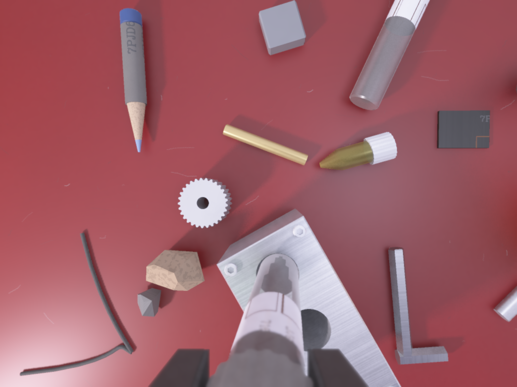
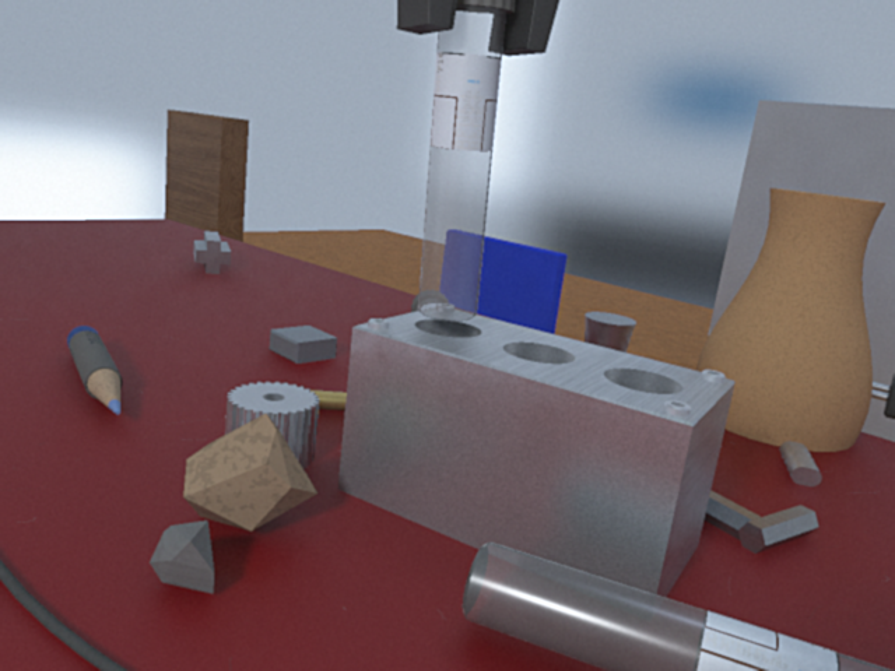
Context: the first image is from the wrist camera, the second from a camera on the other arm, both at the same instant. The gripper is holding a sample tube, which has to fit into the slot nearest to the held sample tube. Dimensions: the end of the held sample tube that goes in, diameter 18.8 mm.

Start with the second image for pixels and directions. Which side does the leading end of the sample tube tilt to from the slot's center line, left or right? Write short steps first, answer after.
Leading end at (447, 313)
50 mm back along its center line: (460, 153)
If it were straight, that would be at (467, 153)
The difference has a component of 6.2 px left
At about 3.32 px/mm, that's 6.2 / 3.32 = 1.9 mm
Its tail end leans asin(1.9 / 50) = 2° that way, so its leading end points right
So: right
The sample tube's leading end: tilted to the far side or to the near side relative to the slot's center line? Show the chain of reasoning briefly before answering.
If it were straight, the sample tube would be seen about 77° from end-on
It's seen about 73° from end-on
Its tail end leans 77 - 73 = 4° to the near side, so its leading end points to the far side
So: far side
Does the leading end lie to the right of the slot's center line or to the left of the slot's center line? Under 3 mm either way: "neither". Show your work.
Leading end at (447, 313), slot at (448, 328)
Gap along the axis ≈ 4.1 mm
Pushed straight in, it lands at (445, 326)
Its miss has a component of 2.9 px left
Scale that way ≈ 3.13 px/mm
Offset = 2.9 / 3.13 = 0.9 mm
So: neither
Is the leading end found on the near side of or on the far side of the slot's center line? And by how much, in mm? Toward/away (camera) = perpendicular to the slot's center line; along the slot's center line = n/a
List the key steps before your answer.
The second image: leading end at (447, 313), slot at (448, 328)
The first image: leading end at (278, 272), slot at (277, 274)
Let g be the gap along the axis, d the offset away from the second image's camera, and s the offset to the right in the second image
s ≈ -0.9 mm
In the second image it looks 4.6 mm out along the axis: 0.97 g + 0.24 d = 4.6
In the first image it looks -1.2 mm out along the axis: 0.27 g - 0.79 d + 0.55 s = -1.2
Solving: g = 4.2 mm, d = 2.3 mm
So: far side, 2.3 mm
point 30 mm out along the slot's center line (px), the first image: (279, 295)
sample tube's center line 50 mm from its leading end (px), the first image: (272, 317)
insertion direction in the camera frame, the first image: [0.04, -0.02, 1.00]
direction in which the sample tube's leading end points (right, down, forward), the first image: [0.10, -0.06, 0.99]
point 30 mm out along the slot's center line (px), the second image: (460, 234)
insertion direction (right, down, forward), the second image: [-0.12, 0.96, 0.25]
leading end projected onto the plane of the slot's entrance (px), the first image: (278, 269)
